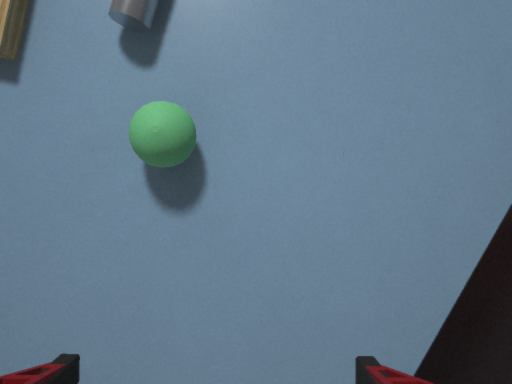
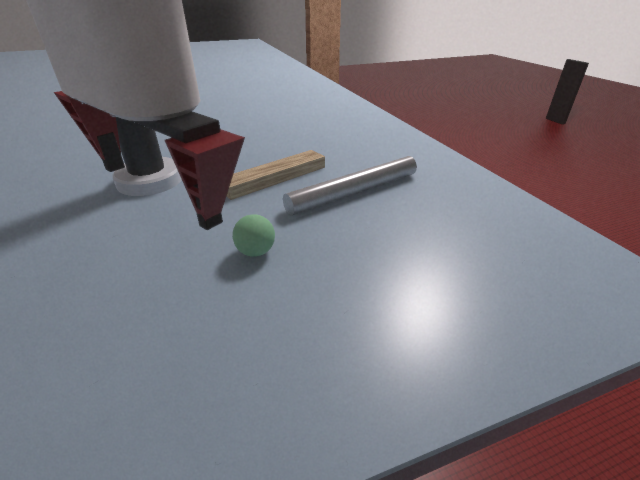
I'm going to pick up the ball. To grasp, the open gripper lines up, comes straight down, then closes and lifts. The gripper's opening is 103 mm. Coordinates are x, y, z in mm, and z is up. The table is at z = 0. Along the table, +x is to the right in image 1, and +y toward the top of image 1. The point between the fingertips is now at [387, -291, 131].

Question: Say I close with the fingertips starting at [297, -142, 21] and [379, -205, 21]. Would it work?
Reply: Yes

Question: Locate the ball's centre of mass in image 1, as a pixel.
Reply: [163, 134]
